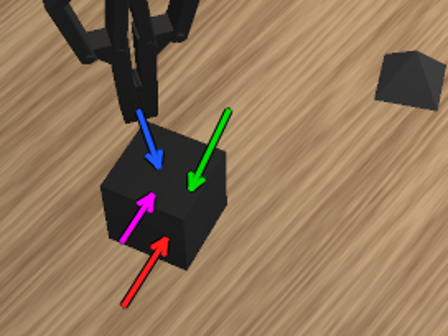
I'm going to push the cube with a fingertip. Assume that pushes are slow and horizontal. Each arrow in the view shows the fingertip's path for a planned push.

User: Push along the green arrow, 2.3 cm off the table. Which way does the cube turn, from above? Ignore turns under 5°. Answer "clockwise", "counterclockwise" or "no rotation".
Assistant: clockwise

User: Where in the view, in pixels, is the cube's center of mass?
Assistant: (166, 195)

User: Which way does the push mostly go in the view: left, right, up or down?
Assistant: down

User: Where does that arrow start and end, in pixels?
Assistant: From (228, 110) to (191, 188)
